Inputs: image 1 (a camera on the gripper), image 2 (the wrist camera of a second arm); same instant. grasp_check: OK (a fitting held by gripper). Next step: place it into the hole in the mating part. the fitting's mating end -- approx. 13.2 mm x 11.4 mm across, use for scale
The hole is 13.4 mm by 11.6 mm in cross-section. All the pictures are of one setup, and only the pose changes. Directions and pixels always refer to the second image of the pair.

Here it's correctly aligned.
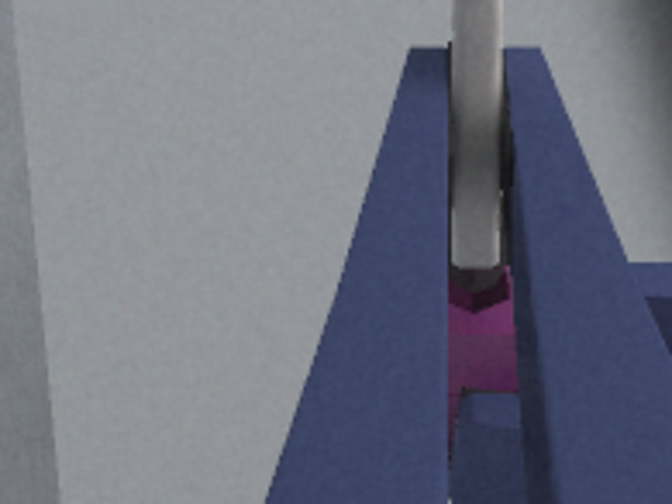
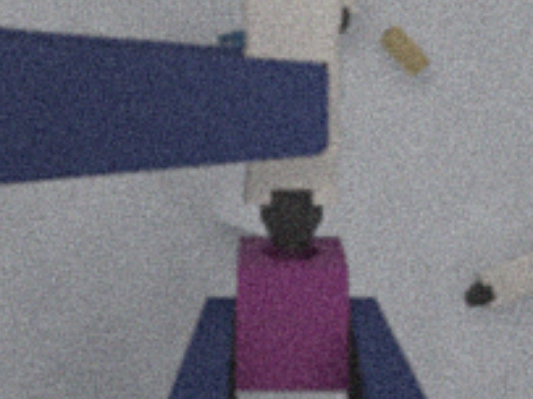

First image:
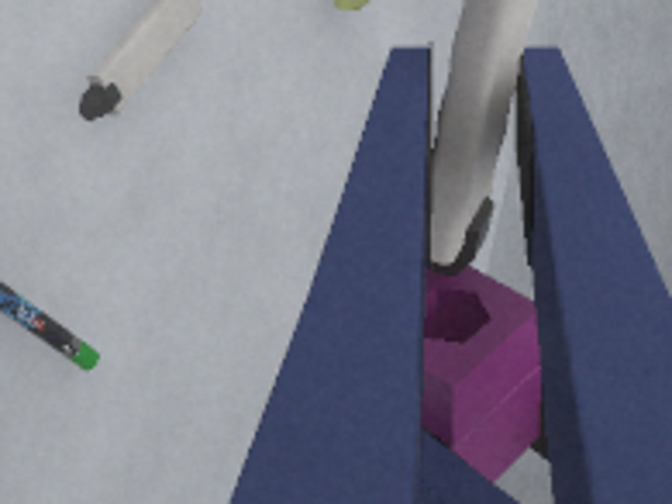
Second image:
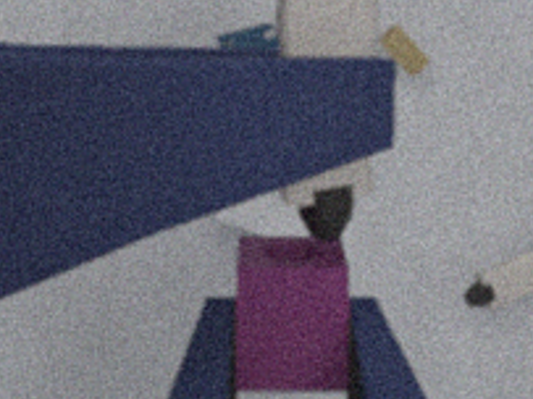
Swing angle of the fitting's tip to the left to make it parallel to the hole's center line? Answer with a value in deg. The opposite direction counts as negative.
+1
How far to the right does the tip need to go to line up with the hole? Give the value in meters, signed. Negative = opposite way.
-0.0074
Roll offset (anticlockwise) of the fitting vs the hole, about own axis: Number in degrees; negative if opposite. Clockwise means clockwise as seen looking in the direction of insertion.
+18

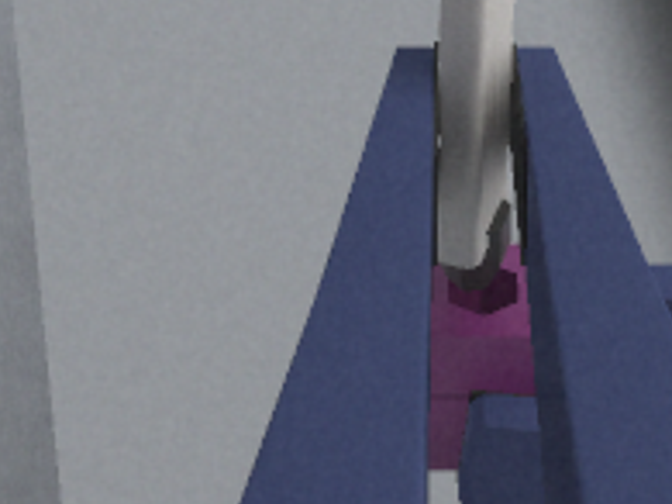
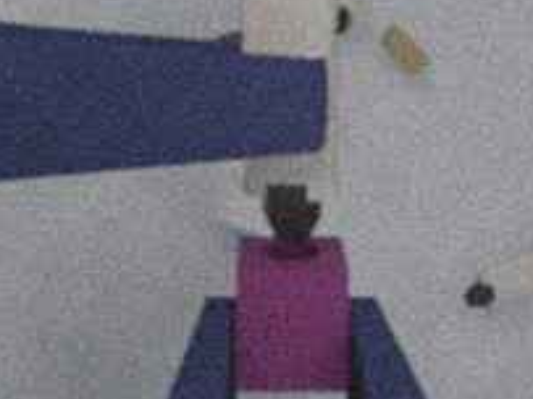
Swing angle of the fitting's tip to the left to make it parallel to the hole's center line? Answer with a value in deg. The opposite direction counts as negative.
+1
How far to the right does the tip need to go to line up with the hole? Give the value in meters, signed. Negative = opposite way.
-0.0001
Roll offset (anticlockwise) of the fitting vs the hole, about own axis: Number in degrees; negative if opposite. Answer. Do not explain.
-18

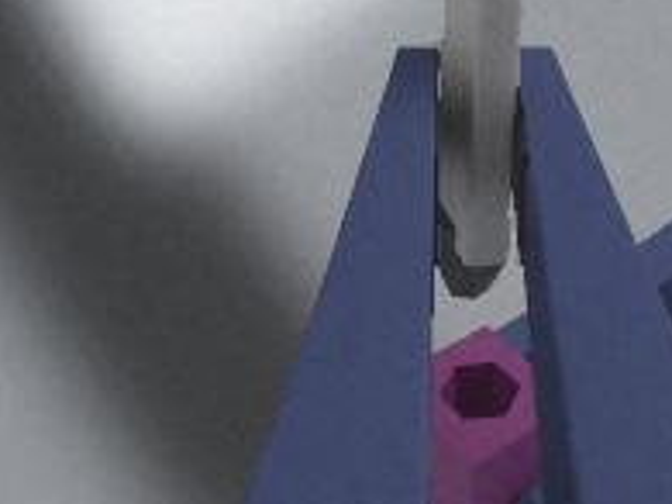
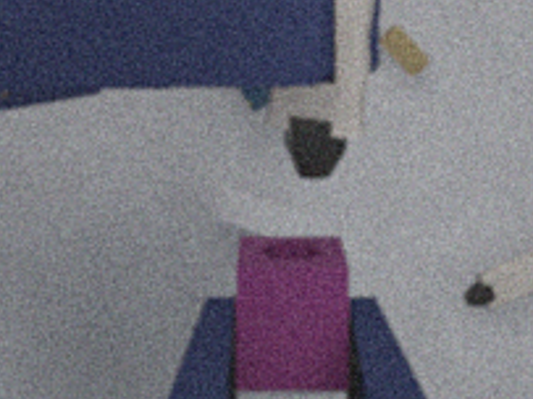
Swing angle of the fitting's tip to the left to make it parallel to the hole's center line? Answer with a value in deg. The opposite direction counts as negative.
-3
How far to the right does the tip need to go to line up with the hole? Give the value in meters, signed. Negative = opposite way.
-0.0043
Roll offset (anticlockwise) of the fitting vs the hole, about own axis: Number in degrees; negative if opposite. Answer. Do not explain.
-20

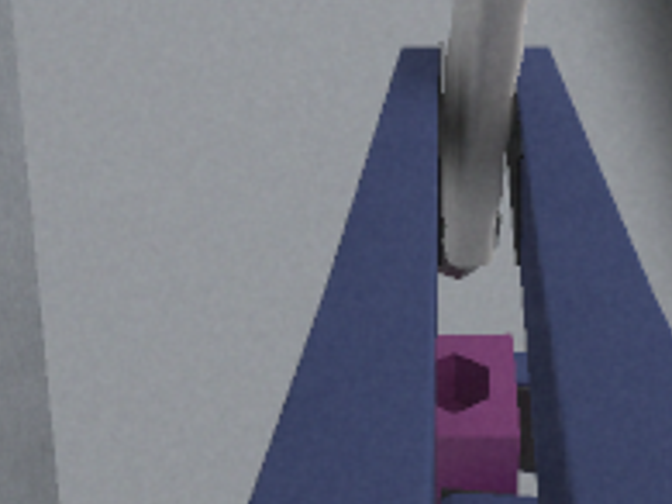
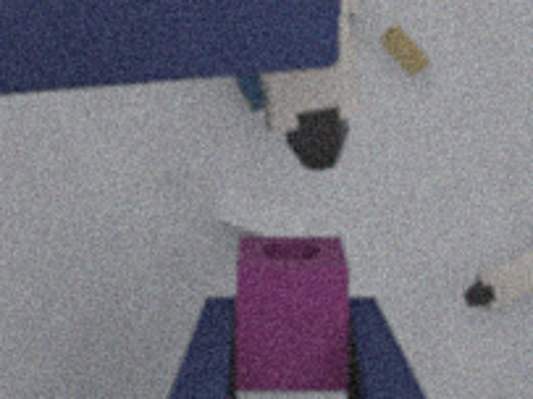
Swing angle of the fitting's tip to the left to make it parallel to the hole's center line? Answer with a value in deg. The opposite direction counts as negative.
+8
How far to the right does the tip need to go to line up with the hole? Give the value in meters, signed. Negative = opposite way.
-0.0062
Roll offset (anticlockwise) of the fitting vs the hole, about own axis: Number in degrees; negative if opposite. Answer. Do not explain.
+10
